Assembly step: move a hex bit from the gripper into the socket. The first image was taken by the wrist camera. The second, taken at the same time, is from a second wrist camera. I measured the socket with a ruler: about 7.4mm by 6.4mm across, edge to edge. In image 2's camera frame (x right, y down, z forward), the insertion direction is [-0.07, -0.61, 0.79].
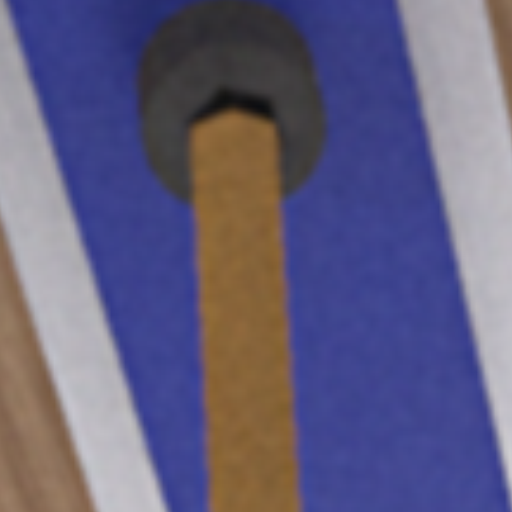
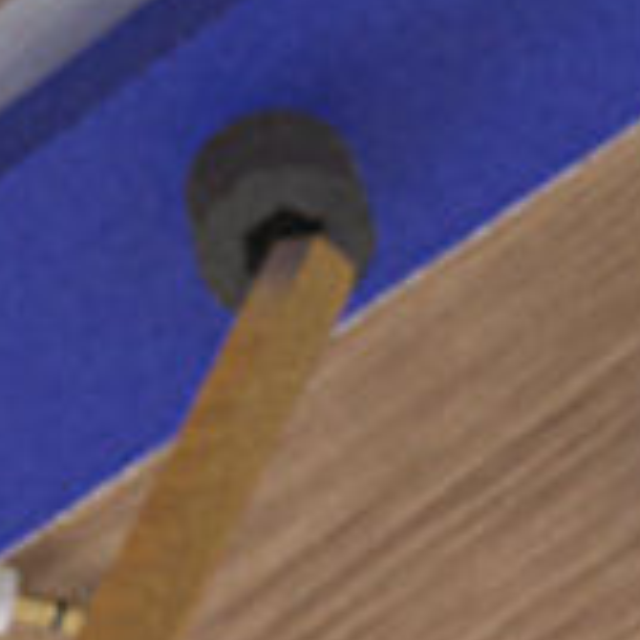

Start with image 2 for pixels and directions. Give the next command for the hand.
Tilt the hex bit's rear end 28 degrees to the right and 4 degrees toward the viewer, pivoting on its tip. Turn it 12 degrees anticlockwise, as seen from its rear end. Move the hex bit 1.7 mm to the left and 0.7 mm away from the viewer. Then guide it straight in.
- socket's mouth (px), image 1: [234, 133]
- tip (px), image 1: [233, 137]
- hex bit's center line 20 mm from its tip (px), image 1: [246, 366]
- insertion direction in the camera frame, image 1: [-0.09, -0.56, 0.82]
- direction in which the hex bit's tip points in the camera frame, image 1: [-0.06, -0.88, 0.46]
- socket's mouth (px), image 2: [287, 249]
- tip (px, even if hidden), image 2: [314, 267]
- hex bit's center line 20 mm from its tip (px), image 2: [226, 444]
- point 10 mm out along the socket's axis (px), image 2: [305, 319]
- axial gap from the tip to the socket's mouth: 4.5 mm
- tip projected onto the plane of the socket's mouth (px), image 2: [306, 236]
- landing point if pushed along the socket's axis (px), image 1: [229, 111]
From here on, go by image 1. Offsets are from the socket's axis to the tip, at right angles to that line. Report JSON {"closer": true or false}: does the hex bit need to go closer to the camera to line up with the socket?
{"closer": false}
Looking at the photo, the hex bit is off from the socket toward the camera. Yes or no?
Yes
